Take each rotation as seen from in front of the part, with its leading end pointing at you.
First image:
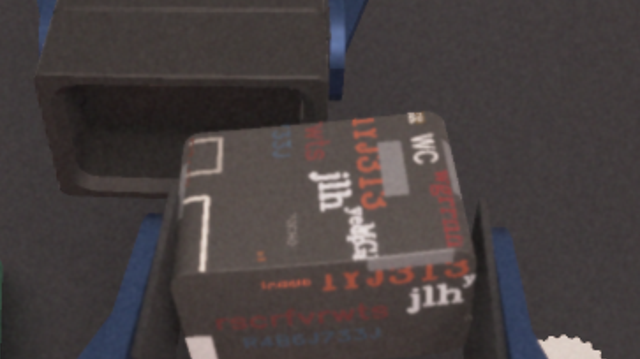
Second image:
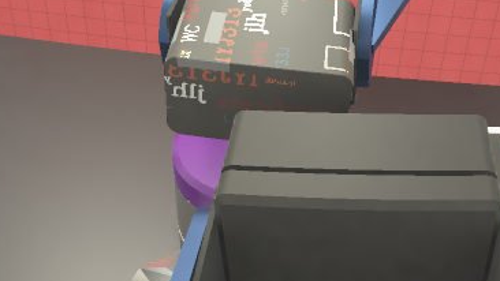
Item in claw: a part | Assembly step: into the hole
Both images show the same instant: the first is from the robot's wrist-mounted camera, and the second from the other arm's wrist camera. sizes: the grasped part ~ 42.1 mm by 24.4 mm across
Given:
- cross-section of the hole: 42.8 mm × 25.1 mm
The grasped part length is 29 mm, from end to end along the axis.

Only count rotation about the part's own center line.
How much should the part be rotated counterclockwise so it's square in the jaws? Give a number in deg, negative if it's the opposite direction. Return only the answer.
6
